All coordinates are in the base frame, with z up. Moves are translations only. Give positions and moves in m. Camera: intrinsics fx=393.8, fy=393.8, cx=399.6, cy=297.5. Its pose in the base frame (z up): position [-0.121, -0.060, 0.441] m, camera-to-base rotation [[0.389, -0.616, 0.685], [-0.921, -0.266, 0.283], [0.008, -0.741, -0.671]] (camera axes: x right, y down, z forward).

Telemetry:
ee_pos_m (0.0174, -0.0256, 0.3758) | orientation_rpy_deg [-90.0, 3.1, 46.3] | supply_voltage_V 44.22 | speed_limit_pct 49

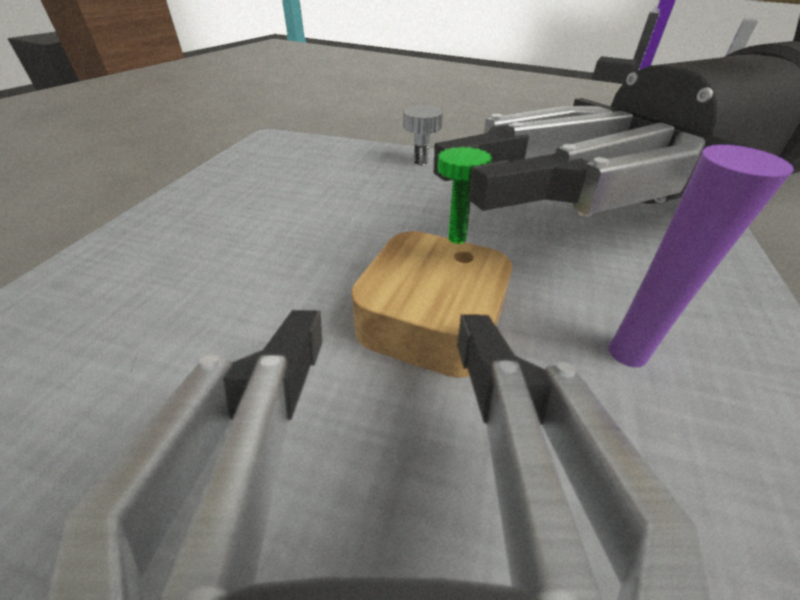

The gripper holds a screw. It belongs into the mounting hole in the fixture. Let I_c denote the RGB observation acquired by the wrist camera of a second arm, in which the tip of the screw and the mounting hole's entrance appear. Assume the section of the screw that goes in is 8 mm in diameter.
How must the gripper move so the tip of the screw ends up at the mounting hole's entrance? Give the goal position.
(0.0205, -0.0288, 0.3655)
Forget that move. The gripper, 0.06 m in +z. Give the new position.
(0.0174, -0.0256, 0.4358)
